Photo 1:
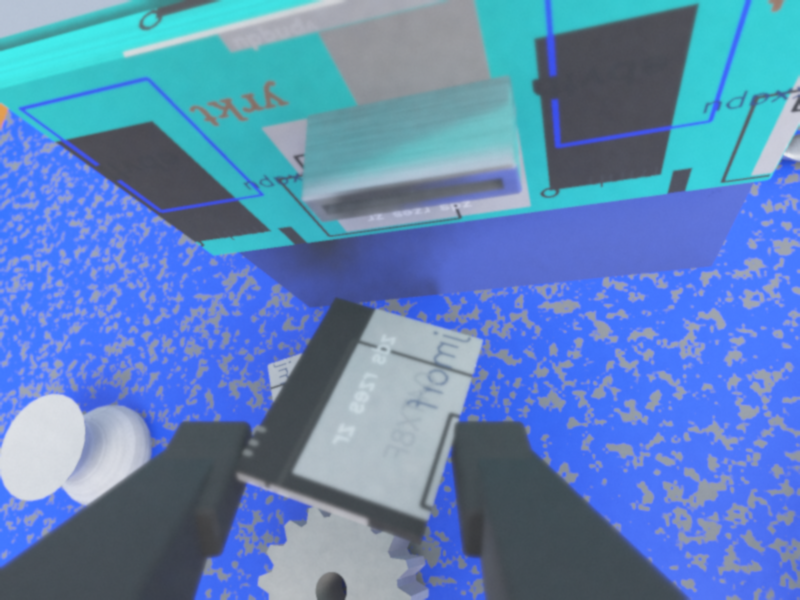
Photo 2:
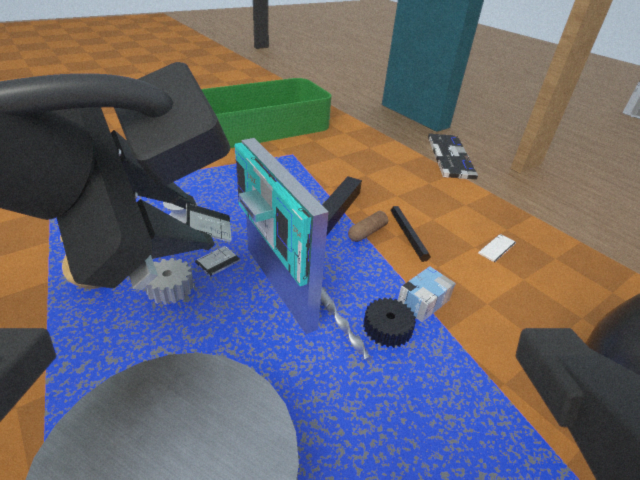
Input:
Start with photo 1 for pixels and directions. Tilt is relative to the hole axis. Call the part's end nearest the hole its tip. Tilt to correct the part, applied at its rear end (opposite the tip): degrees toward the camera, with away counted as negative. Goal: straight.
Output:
-25.2°
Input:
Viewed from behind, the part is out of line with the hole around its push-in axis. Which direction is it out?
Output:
Clockwise
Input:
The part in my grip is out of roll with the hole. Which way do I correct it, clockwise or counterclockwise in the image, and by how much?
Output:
Counterclockwise, by 16.6°.
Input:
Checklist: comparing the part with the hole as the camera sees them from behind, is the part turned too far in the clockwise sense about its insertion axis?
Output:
Yes
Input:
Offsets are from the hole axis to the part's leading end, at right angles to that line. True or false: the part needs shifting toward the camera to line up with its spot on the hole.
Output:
True
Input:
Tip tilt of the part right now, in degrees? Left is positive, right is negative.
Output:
-17.7°
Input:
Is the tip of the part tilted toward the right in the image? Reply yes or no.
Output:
yes
